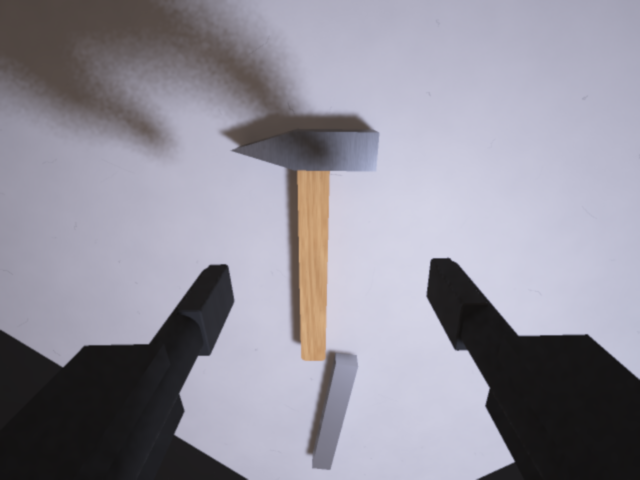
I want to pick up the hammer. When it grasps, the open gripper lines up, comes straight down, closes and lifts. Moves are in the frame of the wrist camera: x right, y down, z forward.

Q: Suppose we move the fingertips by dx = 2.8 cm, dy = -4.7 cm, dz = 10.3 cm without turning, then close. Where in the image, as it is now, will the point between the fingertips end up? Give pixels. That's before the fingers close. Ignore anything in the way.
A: [360, 203]

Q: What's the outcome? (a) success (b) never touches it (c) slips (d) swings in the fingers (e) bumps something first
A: e
